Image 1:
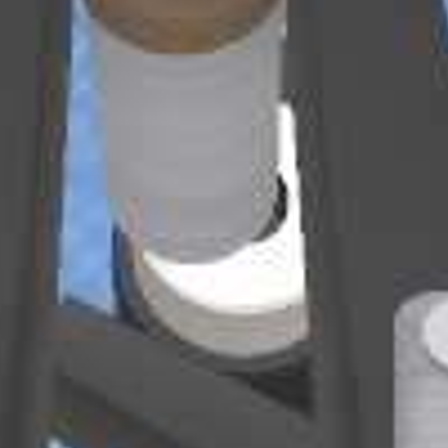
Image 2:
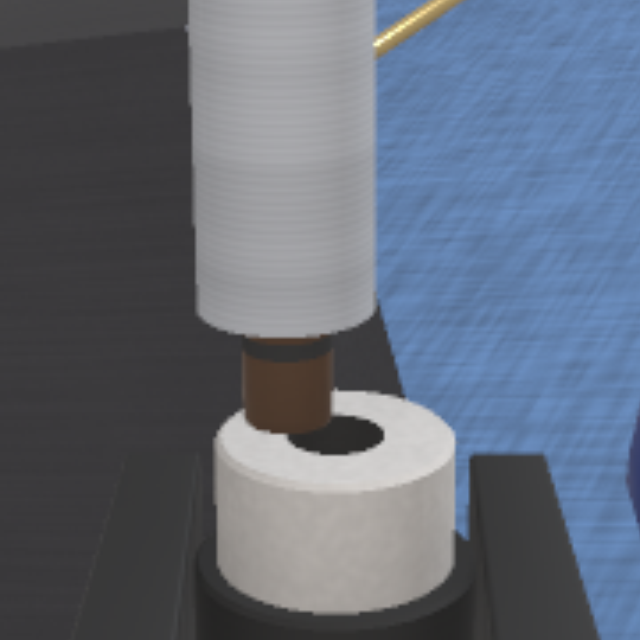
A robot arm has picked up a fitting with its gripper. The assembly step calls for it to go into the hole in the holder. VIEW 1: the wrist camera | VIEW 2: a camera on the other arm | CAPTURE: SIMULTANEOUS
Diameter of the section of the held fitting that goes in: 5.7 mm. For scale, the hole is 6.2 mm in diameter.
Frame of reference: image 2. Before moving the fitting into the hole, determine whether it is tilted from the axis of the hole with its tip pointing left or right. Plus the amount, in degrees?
0 degrees
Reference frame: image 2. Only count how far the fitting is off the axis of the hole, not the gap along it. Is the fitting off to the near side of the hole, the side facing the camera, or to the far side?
far
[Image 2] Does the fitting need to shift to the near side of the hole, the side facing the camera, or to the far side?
near
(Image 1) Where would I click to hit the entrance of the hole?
[243, 200]
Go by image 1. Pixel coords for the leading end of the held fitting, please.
[194, 224]
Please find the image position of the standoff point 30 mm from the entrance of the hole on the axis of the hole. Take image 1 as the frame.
[251, 0]
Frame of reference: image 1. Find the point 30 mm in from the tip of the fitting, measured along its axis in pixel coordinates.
[184, 26]
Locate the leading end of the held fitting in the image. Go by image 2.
[288, 417]
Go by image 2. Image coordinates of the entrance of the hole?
[335, 434]
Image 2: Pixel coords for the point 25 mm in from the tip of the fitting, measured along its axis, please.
[281, 29]
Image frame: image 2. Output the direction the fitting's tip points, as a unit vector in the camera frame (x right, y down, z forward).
[0.01, 0.95, 0.32]
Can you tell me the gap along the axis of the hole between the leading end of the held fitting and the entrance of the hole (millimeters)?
0.2 mm
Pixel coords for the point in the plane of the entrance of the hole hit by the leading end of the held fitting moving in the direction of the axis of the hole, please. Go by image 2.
[288, 420]
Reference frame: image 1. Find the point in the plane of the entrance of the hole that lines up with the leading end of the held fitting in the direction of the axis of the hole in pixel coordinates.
[194, 225]
